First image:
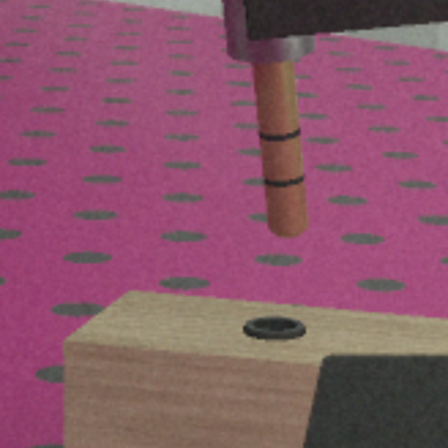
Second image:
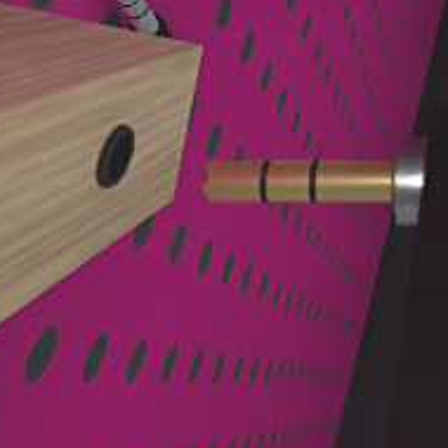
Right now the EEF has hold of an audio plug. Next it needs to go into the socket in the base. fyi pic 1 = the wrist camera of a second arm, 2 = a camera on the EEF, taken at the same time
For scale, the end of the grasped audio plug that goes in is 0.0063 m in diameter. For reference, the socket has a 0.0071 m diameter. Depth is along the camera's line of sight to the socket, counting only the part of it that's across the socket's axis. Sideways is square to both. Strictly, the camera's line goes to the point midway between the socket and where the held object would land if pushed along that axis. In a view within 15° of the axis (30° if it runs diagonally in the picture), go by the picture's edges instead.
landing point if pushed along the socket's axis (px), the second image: [113, 160]
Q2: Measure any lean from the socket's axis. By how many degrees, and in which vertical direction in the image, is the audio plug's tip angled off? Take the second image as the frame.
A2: 12° down
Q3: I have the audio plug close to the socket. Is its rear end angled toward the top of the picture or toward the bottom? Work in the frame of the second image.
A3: Top
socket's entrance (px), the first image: [274, 324]
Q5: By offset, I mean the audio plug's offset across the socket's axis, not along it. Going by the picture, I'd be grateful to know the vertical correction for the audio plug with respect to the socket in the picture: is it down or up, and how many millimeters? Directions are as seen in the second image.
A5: Up, 1 mm
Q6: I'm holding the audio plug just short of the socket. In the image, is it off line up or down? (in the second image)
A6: down
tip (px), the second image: [207, 181]
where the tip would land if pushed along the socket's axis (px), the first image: [286, 325]
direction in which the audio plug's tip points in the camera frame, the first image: [0.05, 0.90, 0.43]
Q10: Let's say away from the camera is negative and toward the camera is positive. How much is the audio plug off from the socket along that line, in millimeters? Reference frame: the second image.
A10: +2 mm
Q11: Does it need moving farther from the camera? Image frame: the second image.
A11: Yes.
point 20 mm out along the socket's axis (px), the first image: [277, 202]
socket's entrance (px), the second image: [119, 157]
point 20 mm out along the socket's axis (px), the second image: [240, 183]
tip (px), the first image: [289, 232]
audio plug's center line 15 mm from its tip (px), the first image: [280, 143]
